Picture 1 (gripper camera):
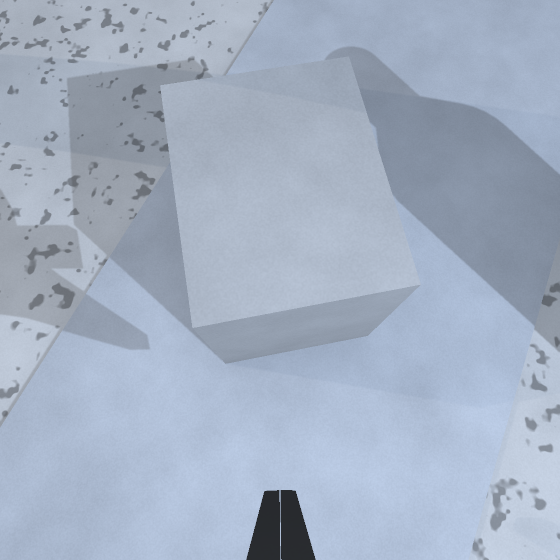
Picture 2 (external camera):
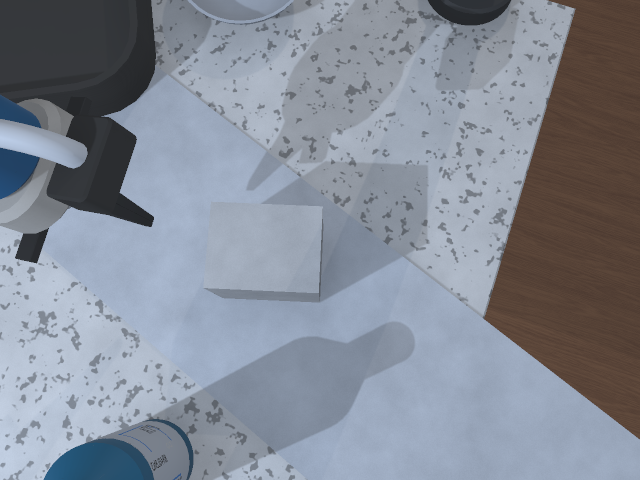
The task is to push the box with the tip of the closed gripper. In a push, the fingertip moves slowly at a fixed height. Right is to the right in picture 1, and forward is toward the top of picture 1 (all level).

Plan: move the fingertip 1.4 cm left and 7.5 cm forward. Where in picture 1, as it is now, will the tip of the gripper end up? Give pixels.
(238, 244)

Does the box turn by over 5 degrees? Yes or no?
Yes
